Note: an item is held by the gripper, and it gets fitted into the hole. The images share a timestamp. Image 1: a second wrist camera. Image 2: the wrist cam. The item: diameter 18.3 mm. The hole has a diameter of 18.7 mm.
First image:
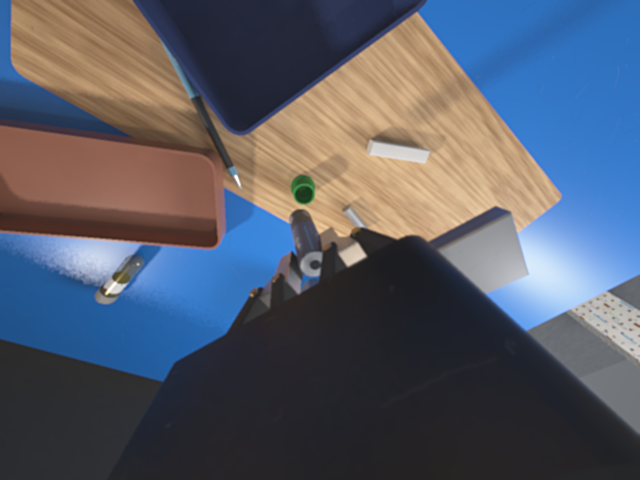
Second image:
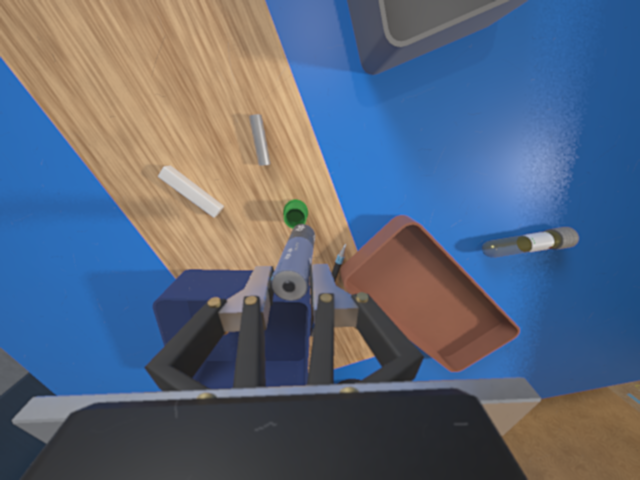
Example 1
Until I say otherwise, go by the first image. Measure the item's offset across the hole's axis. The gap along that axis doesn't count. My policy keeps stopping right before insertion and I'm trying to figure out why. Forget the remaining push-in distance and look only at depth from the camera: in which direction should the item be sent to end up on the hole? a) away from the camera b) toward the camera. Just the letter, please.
b

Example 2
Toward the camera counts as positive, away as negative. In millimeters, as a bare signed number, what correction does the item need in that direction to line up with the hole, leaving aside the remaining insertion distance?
3.2

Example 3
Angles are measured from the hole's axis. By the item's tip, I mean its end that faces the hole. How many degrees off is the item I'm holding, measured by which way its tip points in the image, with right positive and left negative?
-5°

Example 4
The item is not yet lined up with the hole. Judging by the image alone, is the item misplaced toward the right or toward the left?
Toward the left

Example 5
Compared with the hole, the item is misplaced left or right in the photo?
Left

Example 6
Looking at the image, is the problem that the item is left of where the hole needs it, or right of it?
It's left of it.

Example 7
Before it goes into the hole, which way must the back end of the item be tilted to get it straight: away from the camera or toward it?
The back end must be tilted 3° away from the camera.

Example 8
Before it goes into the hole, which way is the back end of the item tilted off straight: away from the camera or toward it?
The back end is tilted 3° toward the camera.

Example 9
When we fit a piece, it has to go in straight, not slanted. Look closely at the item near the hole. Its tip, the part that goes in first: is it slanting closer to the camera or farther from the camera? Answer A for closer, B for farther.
B
